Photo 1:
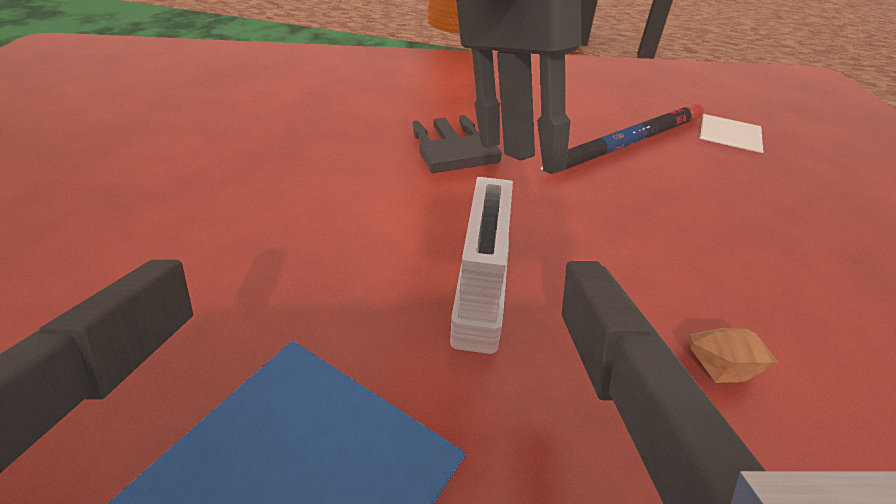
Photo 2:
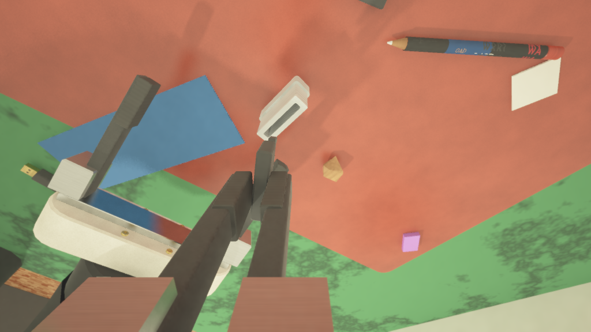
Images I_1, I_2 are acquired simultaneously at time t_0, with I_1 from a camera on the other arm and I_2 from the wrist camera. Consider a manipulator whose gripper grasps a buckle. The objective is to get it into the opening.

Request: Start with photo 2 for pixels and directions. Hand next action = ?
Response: Swing the buckle's tail end 3° to the right and 16° further from the camera, pivoting on its leading end. Twist it 36° clockwise, as seen from its tail end. Shift the buckle 2.4 mm to the right and 14.3 mm nearer to the camera. Then guide it straight in.
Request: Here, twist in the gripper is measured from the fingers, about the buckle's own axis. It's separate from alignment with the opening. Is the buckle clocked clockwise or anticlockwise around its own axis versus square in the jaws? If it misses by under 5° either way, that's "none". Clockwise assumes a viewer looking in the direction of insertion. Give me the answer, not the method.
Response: clockwise
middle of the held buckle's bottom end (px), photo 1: (519, 156)
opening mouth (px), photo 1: (490, 216)
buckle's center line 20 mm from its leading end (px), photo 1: (514, 75)
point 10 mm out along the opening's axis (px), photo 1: (493, 190)
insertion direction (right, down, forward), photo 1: [-0.05, 0.73, 0.68]
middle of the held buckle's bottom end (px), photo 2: (271, 159)
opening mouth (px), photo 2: (281, 121)
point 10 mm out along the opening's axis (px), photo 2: (280, 127)
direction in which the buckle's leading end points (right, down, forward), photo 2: [0.00, -0.36, 0.93]
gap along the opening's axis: 31.0 mm
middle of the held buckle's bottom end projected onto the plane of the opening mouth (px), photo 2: (275, 136)
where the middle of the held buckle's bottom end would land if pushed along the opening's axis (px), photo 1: (505, 245)
